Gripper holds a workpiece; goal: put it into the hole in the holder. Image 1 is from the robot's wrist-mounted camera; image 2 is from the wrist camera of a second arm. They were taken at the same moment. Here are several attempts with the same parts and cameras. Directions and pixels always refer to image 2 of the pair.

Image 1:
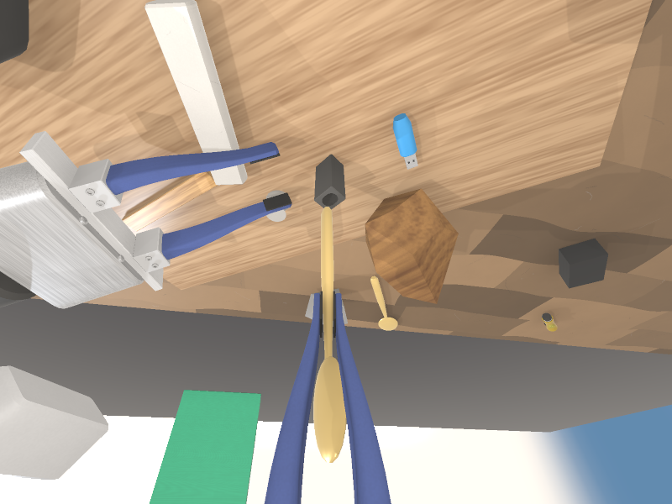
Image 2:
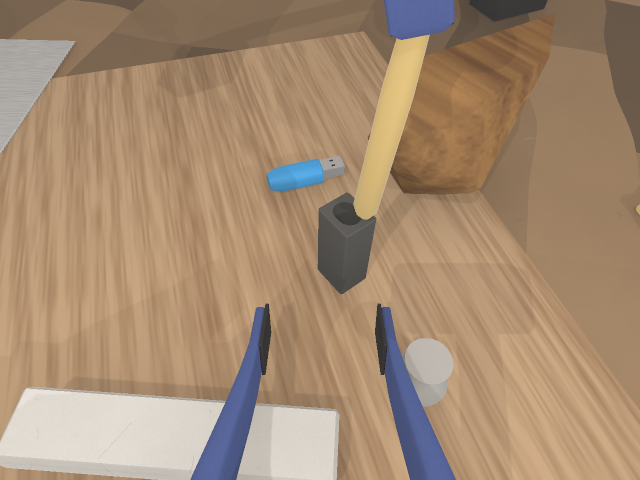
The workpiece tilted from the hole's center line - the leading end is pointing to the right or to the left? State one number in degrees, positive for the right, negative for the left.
-5
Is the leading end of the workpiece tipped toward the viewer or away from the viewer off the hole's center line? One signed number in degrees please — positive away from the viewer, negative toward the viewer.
-1
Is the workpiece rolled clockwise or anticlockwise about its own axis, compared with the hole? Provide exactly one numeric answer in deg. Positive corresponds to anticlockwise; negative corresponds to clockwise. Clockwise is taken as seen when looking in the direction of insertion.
16
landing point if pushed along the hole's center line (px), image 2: (362, 219)

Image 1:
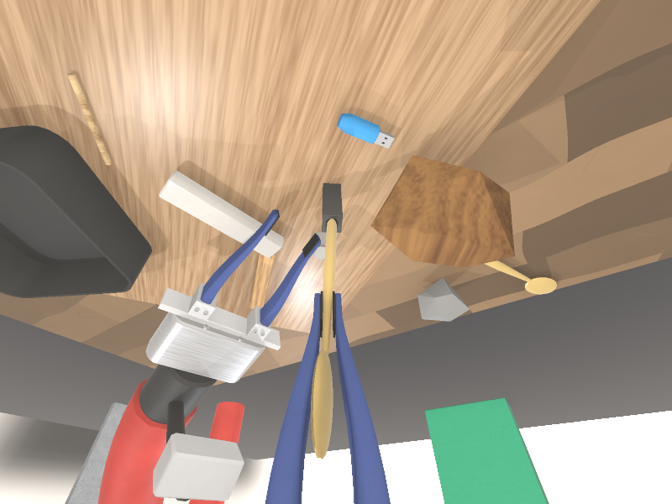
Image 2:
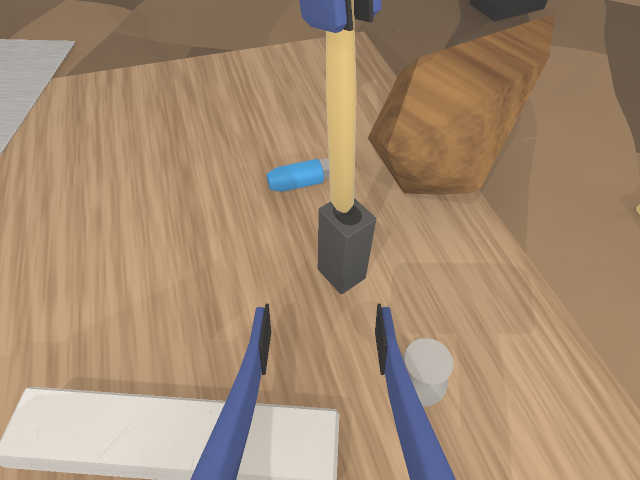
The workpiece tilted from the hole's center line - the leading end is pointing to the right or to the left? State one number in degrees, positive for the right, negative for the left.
3
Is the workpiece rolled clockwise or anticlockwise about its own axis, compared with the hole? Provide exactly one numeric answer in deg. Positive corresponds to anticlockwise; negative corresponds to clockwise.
16
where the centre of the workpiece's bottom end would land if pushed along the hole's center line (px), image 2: (342, 208)

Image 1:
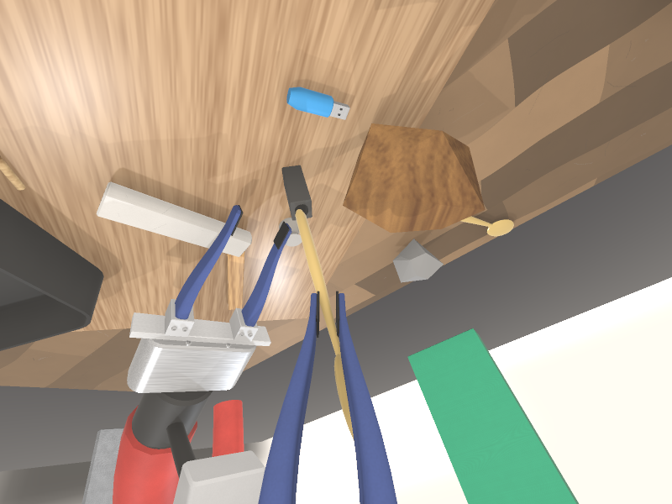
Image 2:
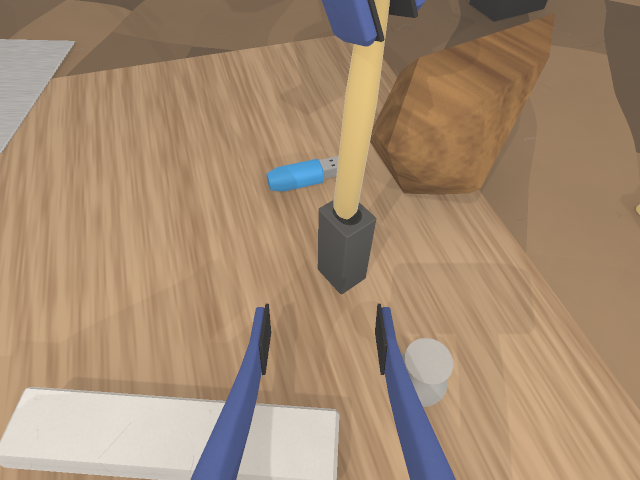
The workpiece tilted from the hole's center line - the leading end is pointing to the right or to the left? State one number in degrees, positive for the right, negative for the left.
-2
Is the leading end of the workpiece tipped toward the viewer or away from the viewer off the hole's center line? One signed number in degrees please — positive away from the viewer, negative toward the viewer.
1
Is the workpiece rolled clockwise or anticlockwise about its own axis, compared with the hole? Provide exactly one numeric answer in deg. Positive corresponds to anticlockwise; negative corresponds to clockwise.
24
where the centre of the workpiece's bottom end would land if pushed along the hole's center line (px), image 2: (344, 215)

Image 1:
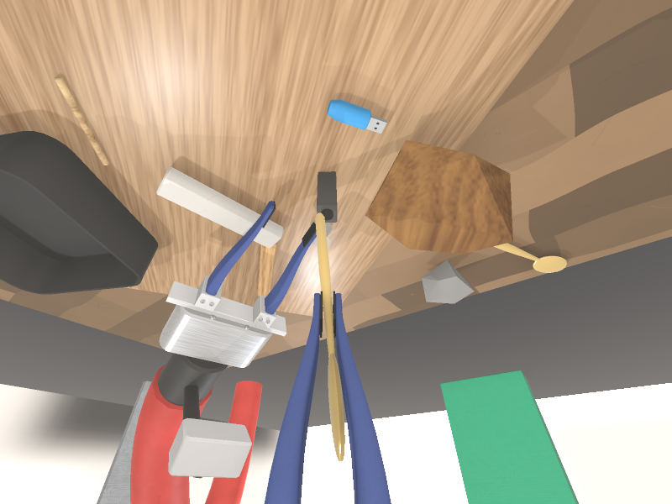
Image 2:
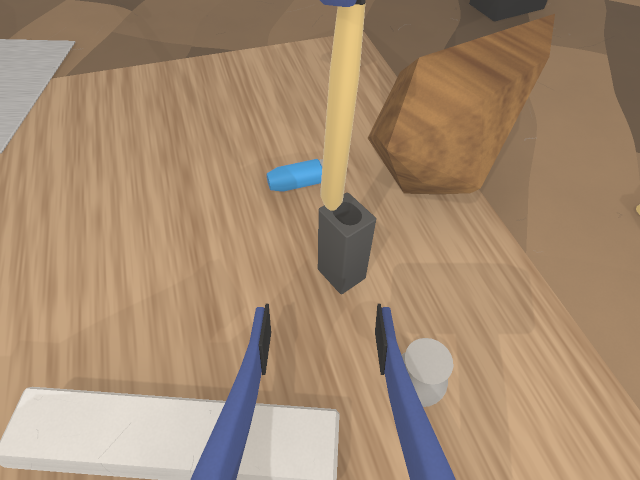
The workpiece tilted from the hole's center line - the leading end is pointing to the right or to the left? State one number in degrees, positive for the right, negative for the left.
-2
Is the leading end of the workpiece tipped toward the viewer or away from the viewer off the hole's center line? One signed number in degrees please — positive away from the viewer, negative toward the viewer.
-4
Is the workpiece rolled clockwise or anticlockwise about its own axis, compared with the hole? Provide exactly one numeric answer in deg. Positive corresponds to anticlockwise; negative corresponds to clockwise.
-2
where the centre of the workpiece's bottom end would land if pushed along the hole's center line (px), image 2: (330, 214)
